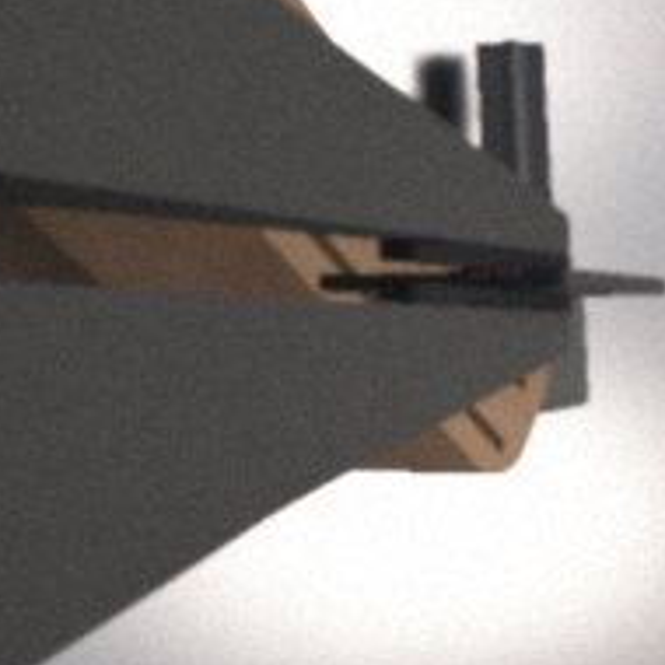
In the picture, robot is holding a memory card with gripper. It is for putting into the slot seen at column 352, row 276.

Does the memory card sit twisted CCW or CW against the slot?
It sits twisted 35.2° CCW.
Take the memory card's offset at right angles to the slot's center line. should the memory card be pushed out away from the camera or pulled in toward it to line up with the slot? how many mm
pushed out away from the camera, 18.9 mm
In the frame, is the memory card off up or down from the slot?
down
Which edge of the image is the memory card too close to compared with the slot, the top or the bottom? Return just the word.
bottom
